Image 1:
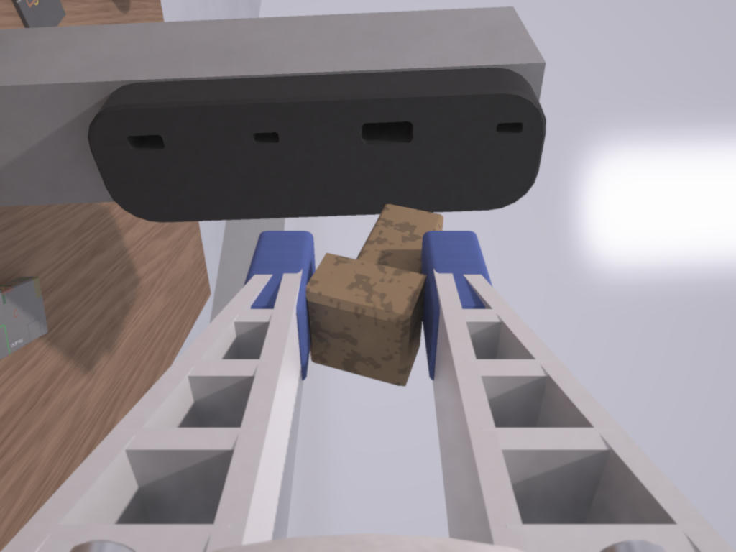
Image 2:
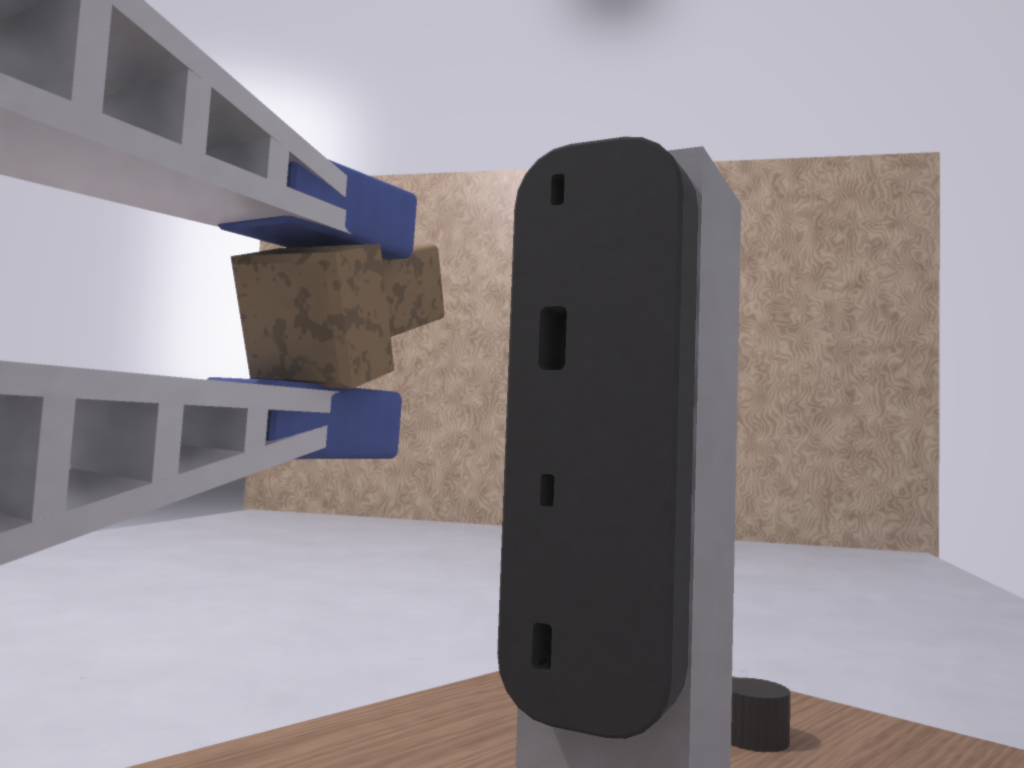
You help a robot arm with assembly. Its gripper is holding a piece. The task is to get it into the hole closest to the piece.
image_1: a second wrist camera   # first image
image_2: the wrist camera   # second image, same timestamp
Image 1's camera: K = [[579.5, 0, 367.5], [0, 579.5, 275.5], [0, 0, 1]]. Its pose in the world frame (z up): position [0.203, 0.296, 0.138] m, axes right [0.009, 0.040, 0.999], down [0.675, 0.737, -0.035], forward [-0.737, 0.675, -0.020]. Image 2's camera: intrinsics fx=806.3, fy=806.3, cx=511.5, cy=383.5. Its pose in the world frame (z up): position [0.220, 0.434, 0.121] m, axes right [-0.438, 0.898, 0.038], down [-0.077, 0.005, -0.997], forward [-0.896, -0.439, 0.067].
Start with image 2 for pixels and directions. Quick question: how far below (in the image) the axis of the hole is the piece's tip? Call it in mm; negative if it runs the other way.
-2.6
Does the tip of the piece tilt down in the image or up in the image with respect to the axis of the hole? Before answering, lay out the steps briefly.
Tip at x=431, y=281
30 mm back along its center line: x=311, y=315
If it were straight, that would be at x=308, y=236
The difference has a component of 73.4 px down in the image
At about 7.77 px/mm, that's 73.4 / 7.77 = 9.4 mm
Its tail end leans asin(9.4 / 30) = 18° that way, so its tip points up in the image
Answer: Up
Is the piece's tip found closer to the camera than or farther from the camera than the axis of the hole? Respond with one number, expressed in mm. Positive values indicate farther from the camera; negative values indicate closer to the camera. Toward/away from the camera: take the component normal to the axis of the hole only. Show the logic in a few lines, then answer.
Image 2: tip at x=431, y=281, hole at x=552, y=338
Image 1: tip at x=414, y=216, hole at x=387, y=133
Let g be the gap along the axis, d the offset away from image 2's camera, and s the offset downward in image 2
s ≈ -2.6 mm
In image 2 it looks 21.4 mm out along the axis: 0.41 g + 0.91 d + 0.02 s = 21.4
In image 1 it looks 16.3 mm out along the axis: 0.48 g - 0.82 d - 0.32 s = 16.3
Solving: g = 41.0 mm, d = 5.1 mm
Answer: 5.1
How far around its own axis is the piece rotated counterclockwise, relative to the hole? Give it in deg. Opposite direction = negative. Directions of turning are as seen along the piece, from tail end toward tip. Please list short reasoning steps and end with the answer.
Across its tip, its midline runs from x=428, y=249 to x=434, y=312
Matched to the hole, that would run from x=427, y=249 to x=435, y=312
So it's rolled about 2° clockwise
Answer: -2
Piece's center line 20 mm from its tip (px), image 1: x=383, y=282
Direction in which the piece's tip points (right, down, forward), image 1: [0.32, -0.64, 0.69]
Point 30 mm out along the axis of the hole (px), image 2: x=483, y=315
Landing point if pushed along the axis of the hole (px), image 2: x=535, y=319
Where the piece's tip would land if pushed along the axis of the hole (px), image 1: x=403, y=118
